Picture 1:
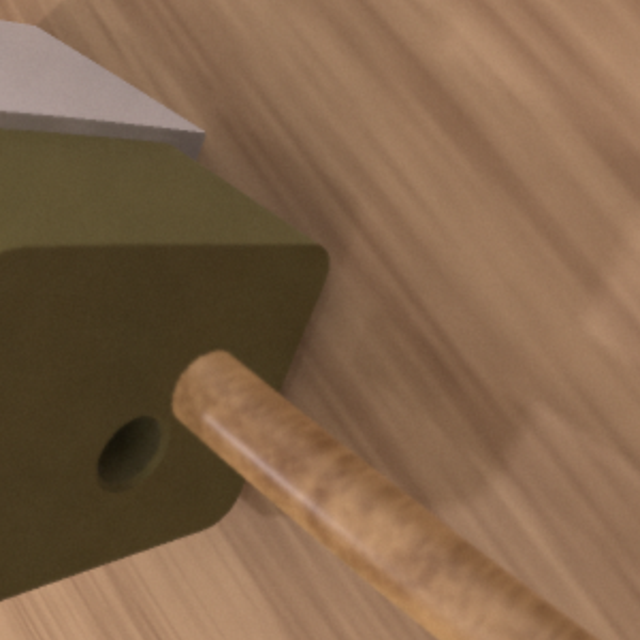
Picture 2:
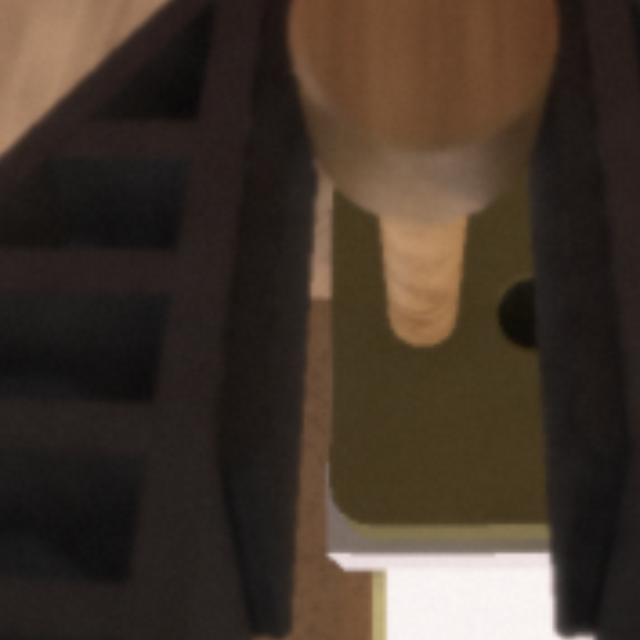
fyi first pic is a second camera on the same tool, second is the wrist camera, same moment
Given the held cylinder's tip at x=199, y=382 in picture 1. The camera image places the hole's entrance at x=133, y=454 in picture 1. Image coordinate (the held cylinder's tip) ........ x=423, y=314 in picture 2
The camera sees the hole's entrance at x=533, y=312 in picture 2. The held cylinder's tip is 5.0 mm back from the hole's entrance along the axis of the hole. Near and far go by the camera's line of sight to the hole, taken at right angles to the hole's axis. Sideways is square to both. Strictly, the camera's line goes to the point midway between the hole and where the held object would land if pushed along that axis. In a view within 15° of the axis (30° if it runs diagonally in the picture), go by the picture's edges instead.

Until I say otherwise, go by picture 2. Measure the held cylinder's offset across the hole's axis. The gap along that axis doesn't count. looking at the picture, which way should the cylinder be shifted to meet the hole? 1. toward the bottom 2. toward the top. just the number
2
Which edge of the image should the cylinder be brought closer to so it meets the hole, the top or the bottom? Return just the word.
top
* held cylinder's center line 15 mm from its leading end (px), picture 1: x=357, y=514
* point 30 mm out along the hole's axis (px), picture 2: x=564, y=221
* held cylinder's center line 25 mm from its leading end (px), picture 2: x=423, y=238
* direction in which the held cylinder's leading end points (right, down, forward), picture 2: [0.00, 0.32, 0.95]
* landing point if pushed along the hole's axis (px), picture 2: x=423, y=326
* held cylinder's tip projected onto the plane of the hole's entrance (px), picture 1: x=156, y=345
